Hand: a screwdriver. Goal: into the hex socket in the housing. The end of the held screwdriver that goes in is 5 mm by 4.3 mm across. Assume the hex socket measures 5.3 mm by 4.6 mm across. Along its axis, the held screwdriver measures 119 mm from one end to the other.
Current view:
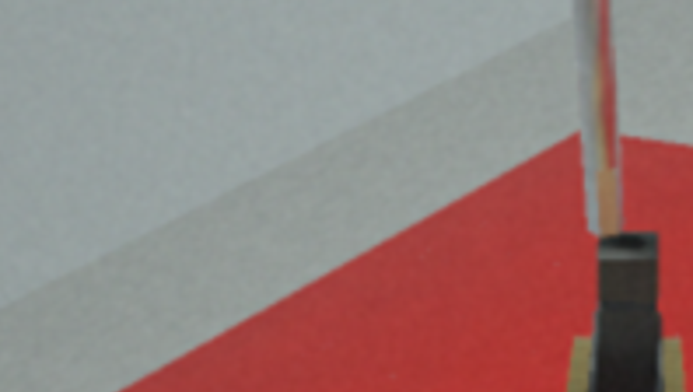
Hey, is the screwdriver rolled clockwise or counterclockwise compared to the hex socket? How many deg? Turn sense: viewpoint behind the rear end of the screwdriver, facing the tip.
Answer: Unclear from this view: probably between 4.0° clockwise and 40.0° counterclockwise. I'd look again from closer, or from another side.
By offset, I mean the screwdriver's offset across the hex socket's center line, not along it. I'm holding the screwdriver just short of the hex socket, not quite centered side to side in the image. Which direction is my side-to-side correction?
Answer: Rightward.
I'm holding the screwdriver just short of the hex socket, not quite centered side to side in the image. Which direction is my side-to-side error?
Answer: Leftward.
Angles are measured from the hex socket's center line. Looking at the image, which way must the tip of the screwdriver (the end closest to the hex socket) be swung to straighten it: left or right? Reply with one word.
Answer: left
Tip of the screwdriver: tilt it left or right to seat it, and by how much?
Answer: Left by 3.1°
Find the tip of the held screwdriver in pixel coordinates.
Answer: [606, 229]
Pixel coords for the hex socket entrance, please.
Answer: [628, 242]
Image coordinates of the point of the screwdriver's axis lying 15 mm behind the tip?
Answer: [600, 127]
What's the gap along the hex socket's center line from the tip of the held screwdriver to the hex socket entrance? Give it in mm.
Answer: 2 mm
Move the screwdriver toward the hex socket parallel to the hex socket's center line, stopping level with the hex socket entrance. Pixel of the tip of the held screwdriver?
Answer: [606, 240]
